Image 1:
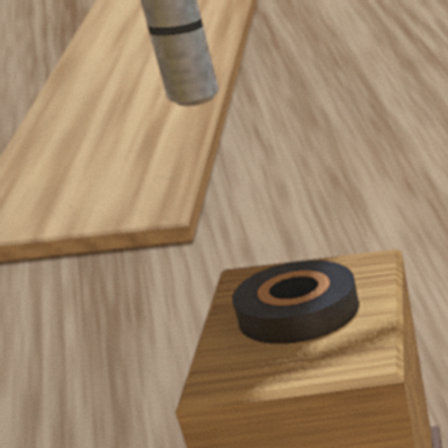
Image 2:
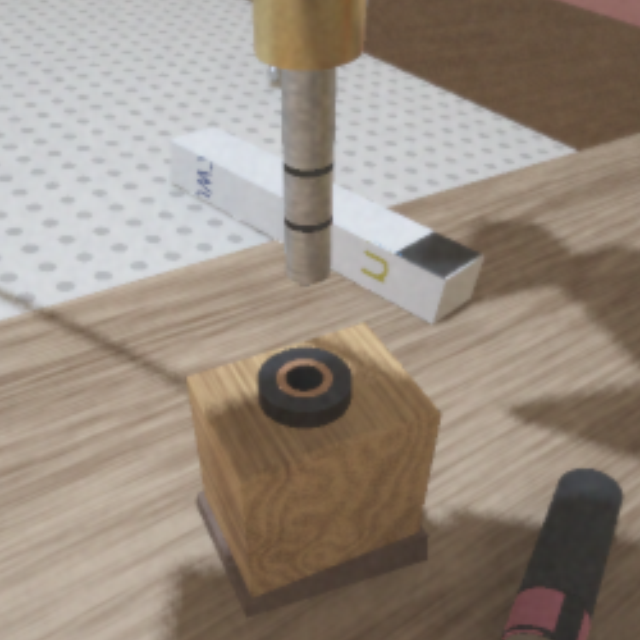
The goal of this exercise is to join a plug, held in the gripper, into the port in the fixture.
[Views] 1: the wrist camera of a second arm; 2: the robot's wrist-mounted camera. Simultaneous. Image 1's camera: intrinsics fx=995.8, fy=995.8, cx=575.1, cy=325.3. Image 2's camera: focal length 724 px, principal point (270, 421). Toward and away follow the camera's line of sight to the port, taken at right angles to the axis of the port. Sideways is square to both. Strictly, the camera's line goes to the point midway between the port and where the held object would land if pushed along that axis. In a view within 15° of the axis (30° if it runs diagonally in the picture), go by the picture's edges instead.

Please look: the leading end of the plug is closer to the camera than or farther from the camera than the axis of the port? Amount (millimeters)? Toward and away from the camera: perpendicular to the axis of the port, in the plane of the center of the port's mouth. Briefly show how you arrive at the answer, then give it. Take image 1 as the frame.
Image 1: tip at (194, 100), port at (293, 287)
Image 2: tip at (307, 276), port at (304, 378)
Let g be the gap along the axis, d the offset away from image 1's camera, and s the offset to the right in image 1
s ≈ -6.6 mm
In image 1 it looks 25.6 mm out along the axis: 0.89 g + 0.45 d + 0.01 s = 25.6
In image 2 it looks 0.5 mm across the axis (right is positive): -0.8 d - 0.6 s = 0.5
Solving: g = 26.7 mm, d = 4.3 mm
Final answer: 4.3 mm farther
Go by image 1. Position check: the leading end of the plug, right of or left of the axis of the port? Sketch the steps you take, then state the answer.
Tip at (194, 100), port at (293, 287)
Gap along the axis ≈ 26.6 mm
Pushed straight in, it lands at (242, 284)
Its miss has a component of 49.1 px left
Scale that way ≈ 7.47 px/mm
Offset = 49.1 / 7.47 = 6.6 mm
Final answer: Left
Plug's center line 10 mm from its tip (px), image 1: (174, 20)
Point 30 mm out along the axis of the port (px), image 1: (244, 74)
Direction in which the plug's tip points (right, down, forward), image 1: [0.06, 0.86, 0.51]
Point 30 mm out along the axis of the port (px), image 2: (304, 225)
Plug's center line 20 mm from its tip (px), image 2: (308, 137)
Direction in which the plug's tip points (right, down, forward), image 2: [0.03, 0.69, 0.72]
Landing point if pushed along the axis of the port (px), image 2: (307, 410)
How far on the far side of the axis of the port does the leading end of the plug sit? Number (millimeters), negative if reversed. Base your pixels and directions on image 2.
-7.8
